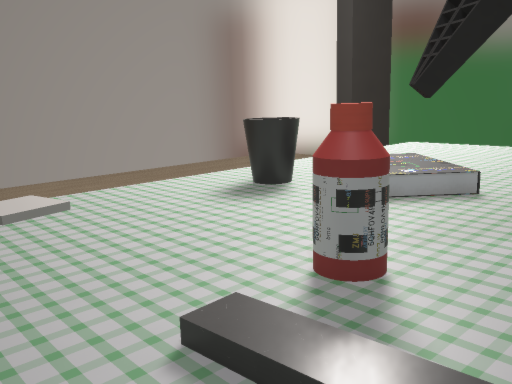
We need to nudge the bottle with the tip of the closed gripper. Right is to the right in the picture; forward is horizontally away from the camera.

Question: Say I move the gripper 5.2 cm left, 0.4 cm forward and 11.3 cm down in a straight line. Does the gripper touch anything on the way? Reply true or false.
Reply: true
